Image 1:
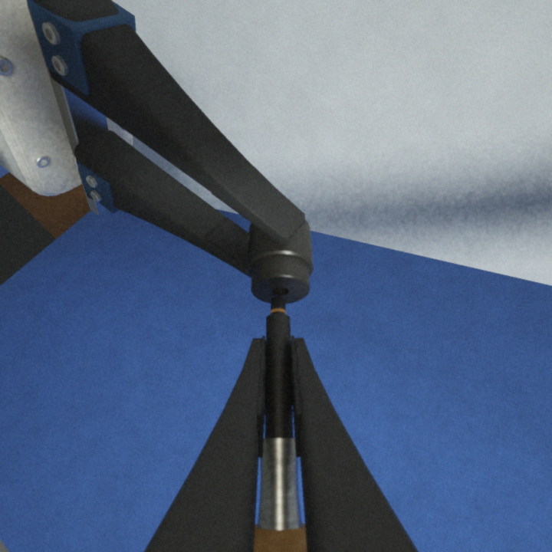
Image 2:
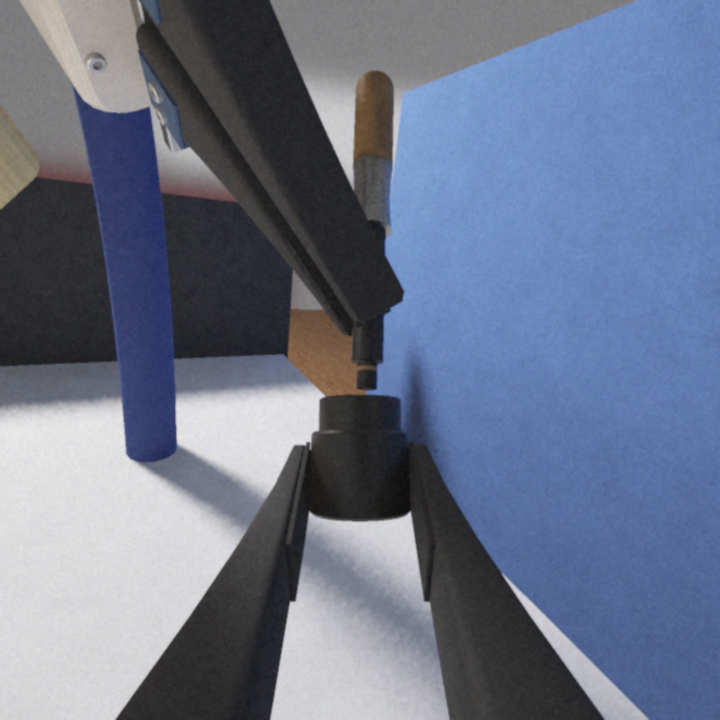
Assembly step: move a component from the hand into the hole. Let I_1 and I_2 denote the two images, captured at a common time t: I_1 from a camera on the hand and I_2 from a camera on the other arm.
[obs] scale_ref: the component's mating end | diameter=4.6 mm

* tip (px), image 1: [277, 299]
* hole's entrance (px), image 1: [280, 291]
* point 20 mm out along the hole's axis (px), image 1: [281, 355]
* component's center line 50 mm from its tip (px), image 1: [279, 498]
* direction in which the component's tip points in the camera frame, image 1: [0.00, -0.87, 0.50]
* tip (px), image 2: [366, 389]
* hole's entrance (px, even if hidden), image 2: [359, 398]
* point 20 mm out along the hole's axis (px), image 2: [359, 311]
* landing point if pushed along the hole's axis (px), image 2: [366, 398]
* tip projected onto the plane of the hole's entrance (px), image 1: [277, 293]
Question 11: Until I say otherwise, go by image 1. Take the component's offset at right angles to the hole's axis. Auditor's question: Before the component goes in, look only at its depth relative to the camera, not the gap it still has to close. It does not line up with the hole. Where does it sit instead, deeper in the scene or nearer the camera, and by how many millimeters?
Deeper in the scene, 1 mm
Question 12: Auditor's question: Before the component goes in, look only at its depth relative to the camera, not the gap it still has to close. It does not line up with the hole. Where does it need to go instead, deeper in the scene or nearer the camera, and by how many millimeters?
Nearer the camera, 1 mm
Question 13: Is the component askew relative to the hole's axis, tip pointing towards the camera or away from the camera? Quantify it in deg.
towards, 2 degrees
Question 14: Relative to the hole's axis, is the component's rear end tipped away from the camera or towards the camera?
away
